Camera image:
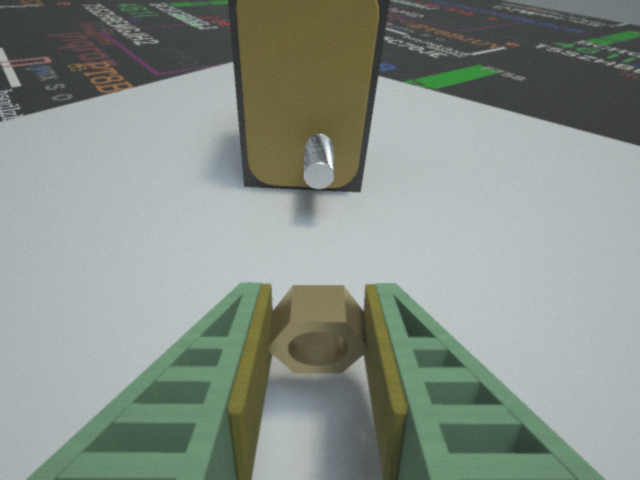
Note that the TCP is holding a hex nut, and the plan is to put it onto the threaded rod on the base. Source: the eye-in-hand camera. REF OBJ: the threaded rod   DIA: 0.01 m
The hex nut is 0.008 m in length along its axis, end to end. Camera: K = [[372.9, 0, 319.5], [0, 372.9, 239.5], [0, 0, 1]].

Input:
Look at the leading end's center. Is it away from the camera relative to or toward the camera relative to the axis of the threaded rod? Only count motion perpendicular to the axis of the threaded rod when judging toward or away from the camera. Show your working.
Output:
Leading end at (318, 311), threaded rod at (318, 176)
Gap along the axis ≈ 56.6 mm
Pushed straight on, it lands at (318, 167)
Its miss has a component of 8.6 px toward the camera
Scale that way ≈ 2.8 px/mm
Offset = 8.6 / 2.8 = 3.1 mm
Answer: toward

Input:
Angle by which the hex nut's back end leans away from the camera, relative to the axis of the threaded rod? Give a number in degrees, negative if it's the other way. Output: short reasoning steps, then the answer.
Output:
If it were straight, the hex nut would be seen about 51° from end-on
It's seen about 51° from end-on
Its back end leans 51 - 51 = 0°
Answer: 0
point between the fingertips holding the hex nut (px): (318, 312)
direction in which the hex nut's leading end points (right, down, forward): [0.00, -0.65, 0.76]
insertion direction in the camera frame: [0.00, -0.65, 0.76]
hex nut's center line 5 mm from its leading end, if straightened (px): (318, 333)
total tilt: 0°
